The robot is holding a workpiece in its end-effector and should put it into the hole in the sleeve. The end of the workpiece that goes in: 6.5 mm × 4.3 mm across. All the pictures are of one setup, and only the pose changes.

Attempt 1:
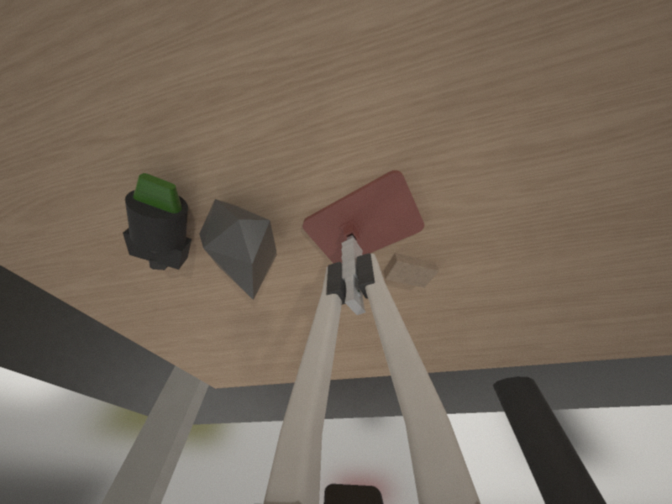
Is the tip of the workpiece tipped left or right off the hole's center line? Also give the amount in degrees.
0 deg

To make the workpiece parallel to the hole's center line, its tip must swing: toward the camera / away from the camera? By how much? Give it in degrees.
0 deg

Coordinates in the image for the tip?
(351, 239)

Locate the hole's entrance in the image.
(351, 237)

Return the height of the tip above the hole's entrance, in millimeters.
2.2 mm

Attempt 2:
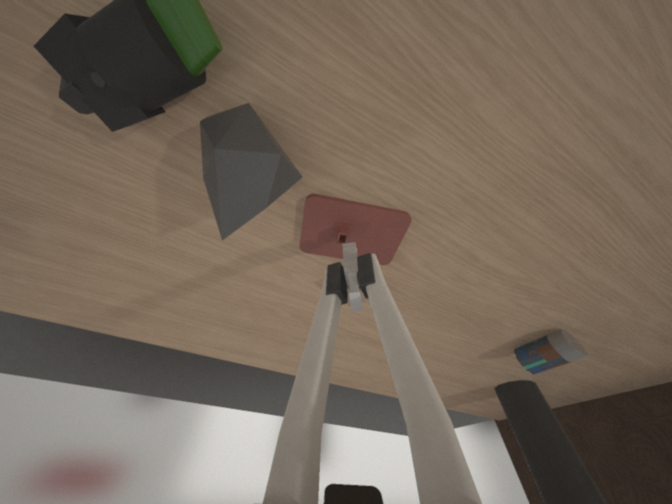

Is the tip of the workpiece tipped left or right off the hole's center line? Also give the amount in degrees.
left, 2 deg

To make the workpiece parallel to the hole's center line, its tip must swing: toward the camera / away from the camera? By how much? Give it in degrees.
toward, 9 deg

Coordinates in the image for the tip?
(349, 245)

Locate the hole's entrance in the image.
(342, 238)

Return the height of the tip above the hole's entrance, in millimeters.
5.2 mm

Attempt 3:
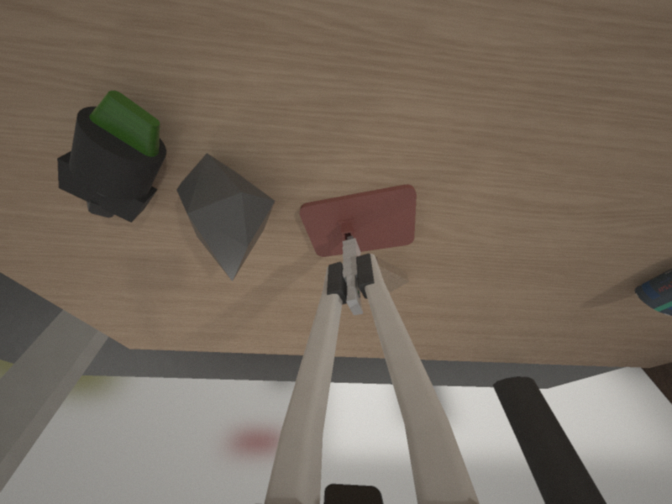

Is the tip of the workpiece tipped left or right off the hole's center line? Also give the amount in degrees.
0 deg

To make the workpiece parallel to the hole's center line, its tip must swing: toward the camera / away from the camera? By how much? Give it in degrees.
toward, 6 deg

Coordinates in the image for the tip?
(351, 239)

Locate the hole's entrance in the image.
(348, 236)

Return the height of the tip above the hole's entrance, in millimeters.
0.5 mm

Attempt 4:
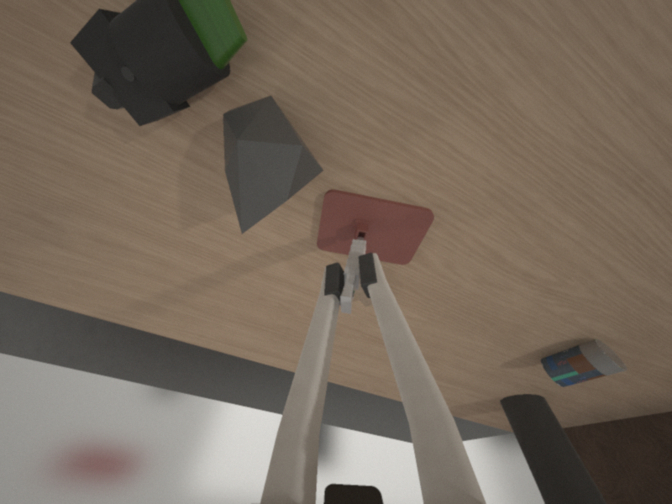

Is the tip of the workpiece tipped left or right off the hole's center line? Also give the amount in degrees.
right, 8 deg

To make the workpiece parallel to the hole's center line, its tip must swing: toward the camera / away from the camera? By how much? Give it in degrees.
toward, 2 deg

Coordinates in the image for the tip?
(360, 240)

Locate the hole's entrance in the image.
(361, 236)

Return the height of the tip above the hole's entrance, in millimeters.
3.3 mm

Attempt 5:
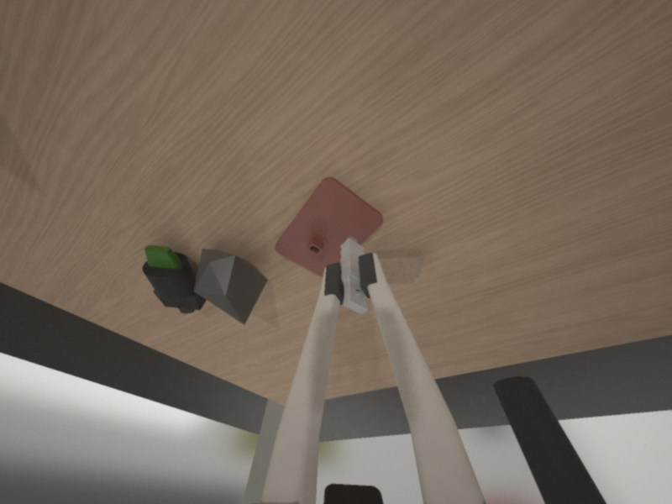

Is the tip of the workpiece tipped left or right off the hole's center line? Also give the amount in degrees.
left, 2 deg

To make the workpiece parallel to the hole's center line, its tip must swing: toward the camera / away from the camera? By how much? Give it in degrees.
away, 1 deg

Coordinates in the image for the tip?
(351, 239)

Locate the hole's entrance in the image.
(314, 249)

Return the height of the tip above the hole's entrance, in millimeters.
1.6 mm
